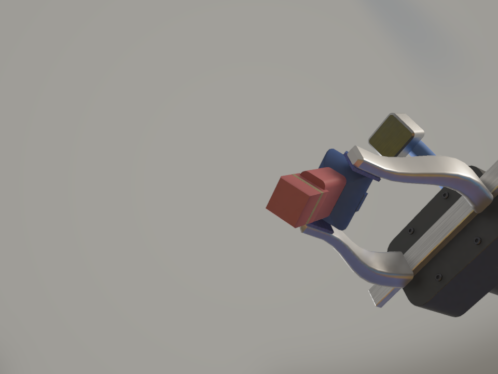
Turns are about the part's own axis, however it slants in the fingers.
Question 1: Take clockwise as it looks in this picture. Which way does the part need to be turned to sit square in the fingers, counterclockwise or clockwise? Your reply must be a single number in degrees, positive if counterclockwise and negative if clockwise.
-13
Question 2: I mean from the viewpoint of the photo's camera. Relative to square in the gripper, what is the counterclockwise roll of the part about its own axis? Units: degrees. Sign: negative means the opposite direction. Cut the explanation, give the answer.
13
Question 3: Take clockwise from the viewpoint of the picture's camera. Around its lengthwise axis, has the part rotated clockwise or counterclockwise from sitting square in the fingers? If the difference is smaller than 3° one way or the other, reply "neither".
counterclockwise
